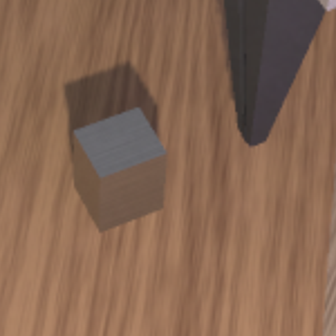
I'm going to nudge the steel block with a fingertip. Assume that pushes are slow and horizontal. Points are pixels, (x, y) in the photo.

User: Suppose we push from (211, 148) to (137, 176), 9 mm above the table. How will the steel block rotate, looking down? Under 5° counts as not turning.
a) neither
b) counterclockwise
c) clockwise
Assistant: a
